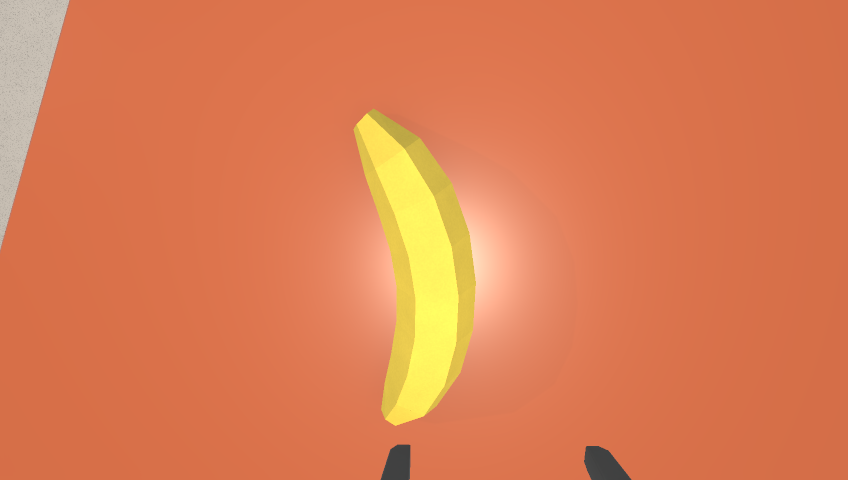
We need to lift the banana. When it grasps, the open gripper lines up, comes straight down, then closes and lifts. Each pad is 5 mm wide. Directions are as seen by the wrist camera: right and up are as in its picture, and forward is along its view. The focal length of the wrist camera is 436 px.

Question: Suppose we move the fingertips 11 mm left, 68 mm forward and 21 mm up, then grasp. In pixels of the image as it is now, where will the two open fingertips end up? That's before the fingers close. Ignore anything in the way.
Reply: (386, 306) and (486, 307)

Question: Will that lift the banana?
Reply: No.

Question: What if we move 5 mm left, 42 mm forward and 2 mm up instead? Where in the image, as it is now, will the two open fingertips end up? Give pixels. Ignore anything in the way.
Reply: (398, 381) and (518, 382)

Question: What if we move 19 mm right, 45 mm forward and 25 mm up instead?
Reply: (476, 303) and (593, 304)

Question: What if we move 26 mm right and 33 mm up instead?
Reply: (531, 295) and (706, 297)

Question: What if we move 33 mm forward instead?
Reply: (414, 396) and (542, 397)

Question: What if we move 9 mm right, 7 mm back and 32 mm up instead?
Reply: (454, 308) and (643, 309)

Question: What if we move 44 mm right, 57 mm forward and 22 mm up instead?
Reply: (544, 306) and (651, 307)

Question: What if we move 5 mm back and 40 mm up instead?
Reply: (409, 264) and (593, 265)

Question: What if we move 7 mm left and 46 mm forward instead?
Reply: (393, 381) and (509, 382)
